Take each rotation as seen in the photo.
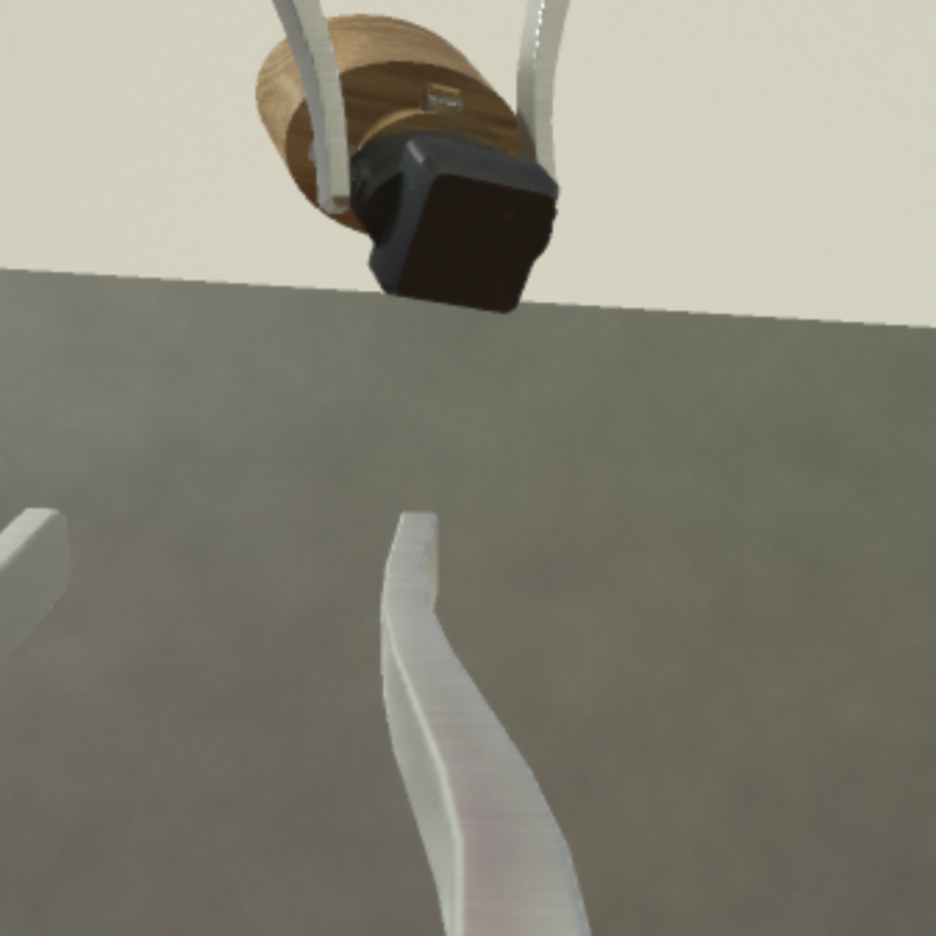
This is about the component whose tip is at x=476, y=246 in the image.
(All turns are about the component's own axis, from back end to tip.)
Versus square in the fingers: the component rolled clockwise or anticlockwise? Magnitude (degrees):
12° clockwise
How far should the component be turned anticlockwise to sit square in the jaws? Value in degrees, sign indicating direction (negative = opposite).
12
